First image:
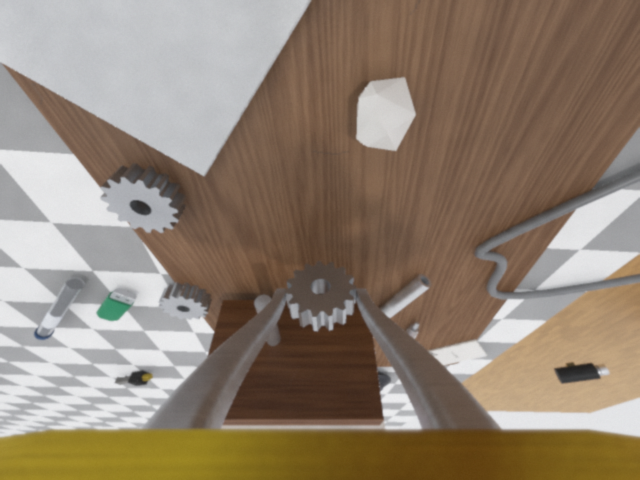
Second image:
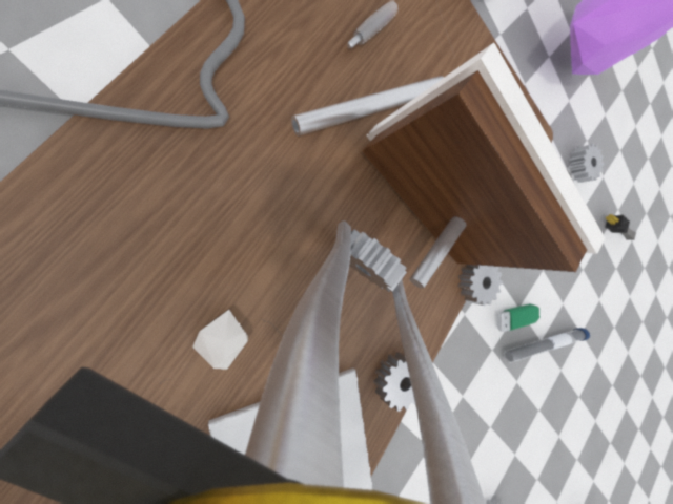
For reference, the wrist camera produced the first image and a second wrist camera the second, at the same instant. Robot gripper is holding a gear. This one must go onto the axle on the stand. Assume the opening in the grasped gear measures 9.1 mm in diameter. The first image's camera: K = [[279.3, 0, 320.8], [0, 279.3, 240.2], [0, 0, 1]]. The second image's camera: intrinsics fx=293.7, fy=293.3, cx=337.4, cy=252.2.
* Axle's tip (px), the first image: (262, 301)
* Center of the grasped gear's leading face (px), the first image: (321, 300)
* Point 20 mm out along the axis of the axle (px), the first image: (256, 278)
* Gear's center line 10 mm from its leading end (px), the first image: (320, 287)
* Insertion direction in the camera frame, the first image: [0.00, 0.69, 0.73]
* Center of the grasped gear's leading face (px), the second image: (377, 252)
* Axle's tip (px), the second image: (416, 283)
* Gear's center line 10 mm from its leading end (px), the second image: (364, 268)
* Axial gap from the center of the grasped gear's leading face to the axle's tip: 4.5 mm
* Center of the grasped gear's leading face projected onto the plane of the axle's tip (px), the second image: (382, 245)
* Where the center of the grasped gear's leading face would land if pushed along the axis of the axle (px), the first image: (321, 305)

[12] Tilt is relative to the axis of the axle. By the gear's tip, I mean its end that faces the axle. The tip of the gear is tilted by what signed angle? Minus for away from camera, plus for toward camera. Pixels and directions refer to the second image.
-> +5°

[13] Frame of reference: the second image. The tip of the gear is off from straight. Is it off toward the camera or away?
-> toward

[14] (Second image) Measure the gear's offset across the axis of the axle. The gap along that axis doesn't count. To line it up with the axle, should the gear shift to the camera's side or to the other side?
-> the other side

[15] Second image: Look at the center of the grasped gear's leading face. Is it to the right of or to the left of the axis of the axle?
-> Left

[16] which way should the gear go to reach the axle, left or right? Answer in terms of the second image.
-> right
